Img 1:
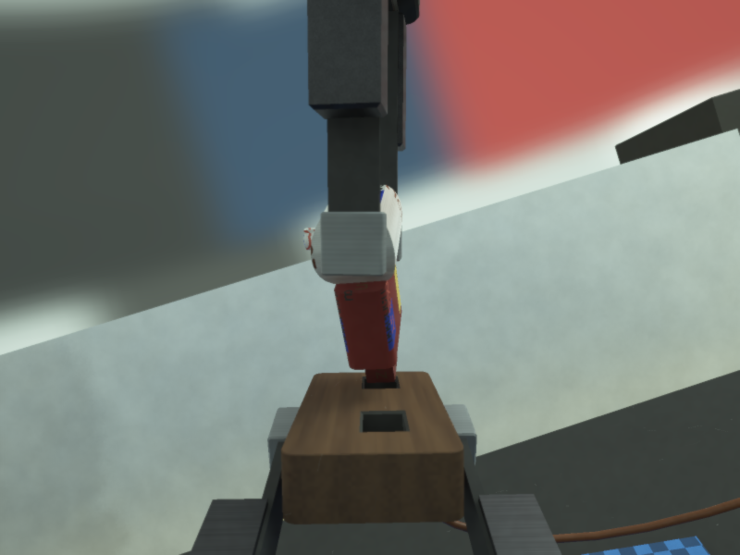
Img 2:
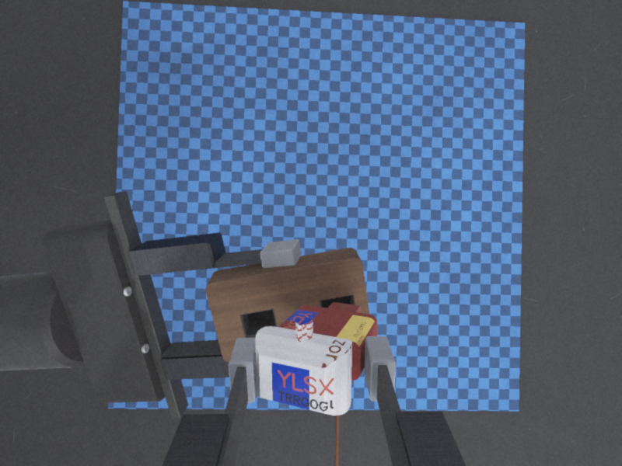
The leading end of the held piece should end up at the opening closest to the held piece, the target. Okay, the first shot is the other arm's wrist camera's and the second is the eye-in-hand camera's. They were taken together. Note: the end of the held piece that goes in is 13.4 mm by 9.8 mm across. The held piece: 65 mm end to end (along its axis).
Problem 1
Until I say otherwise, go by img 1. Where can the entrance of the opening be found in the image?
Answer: (380, 382)
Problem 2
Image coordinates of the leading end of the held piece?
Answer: (382, 370)
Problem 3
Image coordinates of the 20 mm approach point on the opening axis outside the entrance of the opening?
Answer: (379, 325)
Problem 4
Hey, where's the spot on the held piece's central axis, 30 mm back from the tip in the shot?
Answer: (371, 299)
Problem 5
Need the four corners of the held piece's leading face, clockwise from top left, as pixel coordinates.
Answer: (372, 360), (397, 359), (394, 382), (368, 382)
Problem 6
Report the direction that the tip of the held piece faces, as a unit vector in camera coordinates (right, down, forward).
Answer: [0.14, 0.88, 0.46]
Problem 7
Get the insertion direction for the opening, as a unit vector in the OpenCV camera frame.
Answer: [0.02, 1.00, 0.06]
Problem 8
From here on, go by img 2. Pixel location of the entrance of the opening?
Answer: (338, 309)
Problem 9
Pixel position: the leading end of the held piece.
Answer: (346, 313)
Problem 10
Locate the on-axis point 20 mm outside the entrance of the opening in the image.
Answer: (343, 329)
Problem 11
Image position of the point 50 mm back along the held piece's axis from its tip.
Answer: (307, 363)
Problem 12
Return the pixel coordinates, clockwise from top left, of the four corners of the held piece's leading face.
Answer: (334, 302), (360, 305), (359, 324), (334, 320)
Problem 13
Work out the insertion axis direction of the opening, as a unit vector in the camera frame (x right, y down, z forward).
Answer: [-0.06, -0.26, 0.96]
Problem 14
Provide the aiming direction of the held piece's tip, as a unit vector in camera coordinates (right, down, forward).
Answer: [0.37, -0.19, 0.91]
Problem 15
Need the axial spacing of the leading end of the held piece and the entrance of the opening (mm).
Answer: 3.1 mm
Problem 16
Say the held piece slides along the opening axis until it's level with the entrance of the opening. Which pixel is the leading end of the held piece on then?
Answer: (345, 310)
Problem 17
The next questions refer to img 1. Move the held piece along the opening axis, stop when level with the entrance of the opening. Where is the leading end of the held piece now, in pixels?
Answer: (383, 379)
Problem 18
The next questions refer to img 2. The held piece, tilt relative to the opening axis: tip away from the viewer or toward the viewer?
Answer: Away
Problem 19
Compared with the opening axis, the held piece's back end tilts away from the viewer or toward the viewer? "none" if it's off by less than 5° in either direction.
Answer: Toward
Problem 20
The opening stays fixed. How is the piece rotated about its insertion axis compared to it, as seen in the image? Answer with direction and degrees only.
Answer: clockwise 8.7 degrees
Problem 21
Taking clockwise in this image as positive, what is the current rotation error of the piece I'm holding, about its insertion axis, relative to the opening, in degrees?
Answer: +8.7°
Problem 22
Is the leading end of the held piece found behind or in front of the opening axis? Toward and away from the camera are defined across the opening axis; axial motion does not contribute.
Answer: Behind
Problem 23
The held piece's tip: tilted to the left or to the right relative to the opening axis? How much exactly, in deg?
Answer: Right, 22.9°
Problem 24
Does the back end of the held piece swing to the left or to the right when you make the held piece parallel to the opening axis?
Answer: Right
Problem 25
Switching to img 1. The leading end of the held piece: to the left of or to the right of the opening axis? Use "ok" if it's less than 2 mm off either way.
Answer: ok
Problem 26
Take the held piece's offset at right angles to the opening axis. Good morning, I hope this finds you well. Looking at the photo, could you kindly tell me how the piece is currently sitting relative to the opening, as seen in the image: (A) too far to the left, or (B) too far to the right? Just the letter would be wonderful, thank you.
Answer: B
